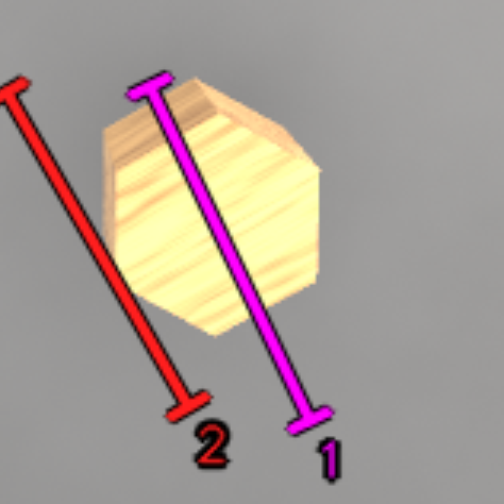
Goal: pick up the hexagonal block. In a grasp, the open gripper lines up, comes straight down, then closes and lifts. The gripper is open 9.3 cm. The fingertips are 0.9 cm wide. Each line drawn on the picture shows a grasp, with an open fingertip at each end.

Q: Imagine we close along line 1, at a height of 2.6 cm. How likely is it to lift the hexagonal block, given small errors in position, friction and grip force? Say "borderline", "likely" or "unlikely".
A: likely
